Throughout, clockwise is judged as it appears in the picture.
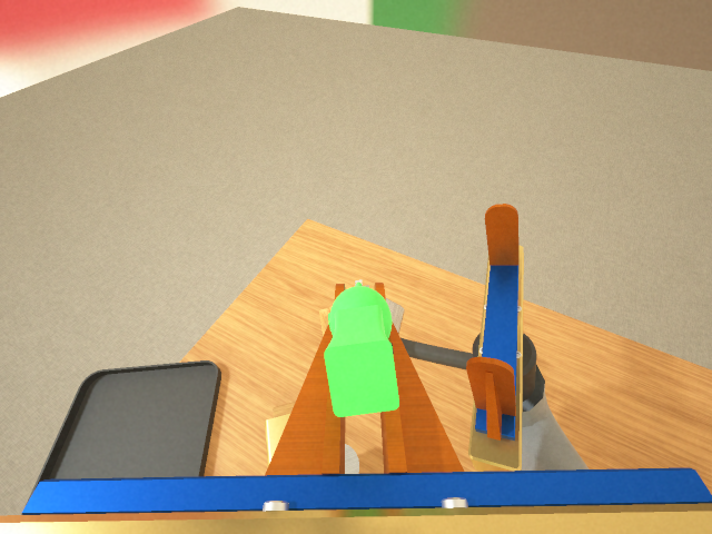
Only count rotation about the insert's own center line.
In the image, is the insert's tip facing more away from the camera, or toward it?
away
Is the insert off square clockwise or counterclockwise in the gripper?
counterclockwise
